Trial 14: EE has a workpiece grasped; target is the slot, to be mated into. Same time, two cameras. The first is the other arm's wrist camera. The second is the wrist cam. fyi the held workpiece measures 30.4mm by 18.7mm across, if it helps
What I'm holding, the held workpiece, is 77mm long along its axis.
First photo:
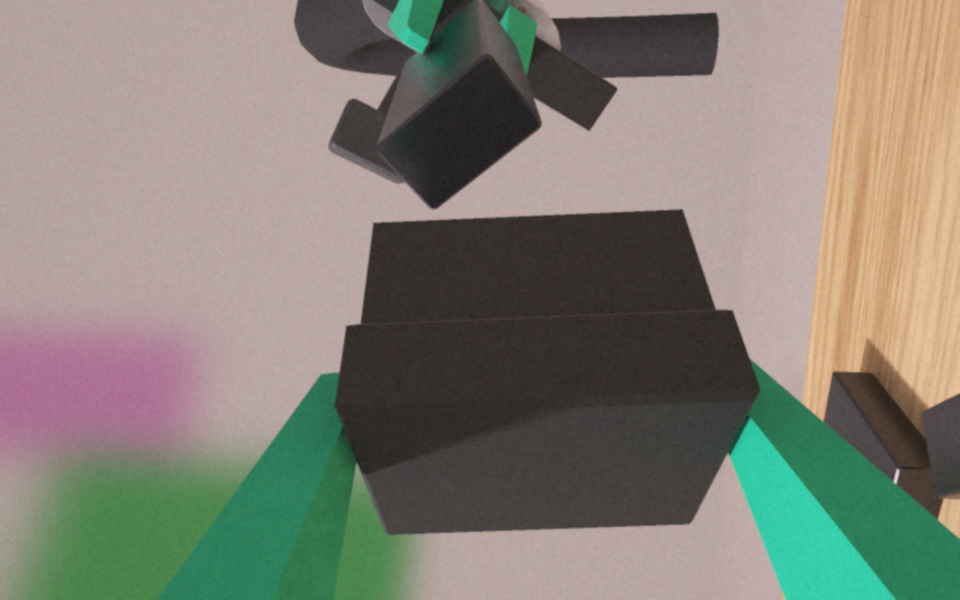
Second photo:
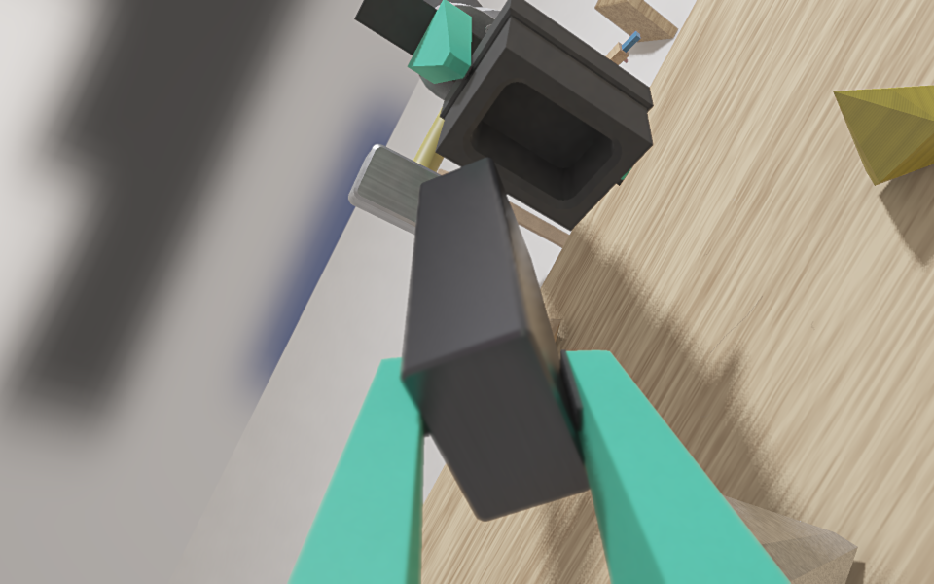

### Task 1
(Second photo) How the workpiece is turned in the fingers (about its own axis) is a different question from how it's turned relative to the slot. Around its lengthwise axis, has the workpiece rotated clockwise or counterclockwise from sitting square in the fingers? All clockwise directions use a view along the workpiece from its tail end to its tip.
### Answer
counterclockwise
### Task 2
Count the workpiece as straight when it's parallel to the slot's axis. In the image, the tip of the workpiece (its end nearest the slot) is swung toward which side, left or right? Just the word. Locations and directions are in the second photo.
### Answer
left
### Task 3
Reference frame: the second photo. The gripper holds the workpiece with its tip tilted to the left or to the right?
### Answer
The tip is tilted to the left.
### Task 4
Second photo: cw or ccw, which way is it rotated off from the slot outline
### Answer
cw
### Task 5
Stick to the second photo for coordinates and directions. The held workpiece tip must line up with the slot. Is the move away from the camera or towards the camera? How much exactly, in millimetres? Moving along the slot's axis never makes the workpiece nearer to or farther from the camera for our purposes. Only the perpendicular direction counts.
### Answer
2 mm towards
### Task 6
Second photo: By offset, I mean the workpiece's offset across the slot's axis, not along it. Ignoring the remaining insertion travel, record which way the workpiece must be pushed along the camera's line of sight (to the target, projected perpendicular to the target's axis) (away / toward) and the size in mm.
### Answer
Toward, 2 mm
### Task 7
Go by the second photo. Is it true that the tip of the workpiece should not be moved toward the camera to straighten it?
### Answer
No
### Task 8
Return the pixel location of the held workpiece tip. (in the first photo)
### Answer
[458, 137]
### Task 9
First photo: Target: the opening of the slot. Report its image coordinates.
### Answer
[525, 293]
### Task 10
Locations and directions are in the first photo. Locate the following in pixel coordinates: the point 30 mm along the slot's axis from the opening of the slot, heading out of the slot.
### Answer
[516, 185]
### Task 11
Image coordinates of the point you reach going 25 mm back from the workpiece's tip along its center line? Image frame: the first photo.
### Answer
[459, 103]
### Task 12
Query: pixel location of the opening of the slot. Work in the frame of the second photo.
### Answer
[541, 148]
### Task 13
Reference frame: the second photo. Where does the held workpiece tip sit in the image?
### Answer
[477, 225]
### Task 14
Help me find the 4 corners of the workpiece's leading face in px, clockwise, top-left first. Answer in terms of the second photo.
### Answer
[421, 185], [489, 157], [530, 262], [466, 285]
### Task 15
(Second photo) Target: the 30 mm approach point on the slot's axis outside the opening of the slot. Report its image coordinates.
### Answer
[537, 211]
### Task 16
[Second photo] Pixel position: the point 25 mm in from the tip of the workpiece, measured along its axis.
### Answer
[482, 270]
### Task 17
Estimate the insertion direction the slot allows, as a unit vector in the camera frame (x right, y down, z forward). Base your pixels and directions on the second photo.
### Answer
[0.11, -0.68, 0.72]
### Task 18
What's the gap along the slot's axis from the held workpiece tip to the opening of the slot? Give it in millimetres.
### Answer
35 mm
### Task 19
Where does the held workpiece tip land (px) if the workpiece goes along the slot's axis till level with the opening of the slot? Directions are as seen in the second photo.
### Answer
[490, 149]
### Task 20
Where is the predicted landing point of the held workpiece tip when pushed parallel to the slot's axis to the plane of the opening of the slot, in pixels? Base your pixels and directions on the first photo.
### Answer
[457, 262]
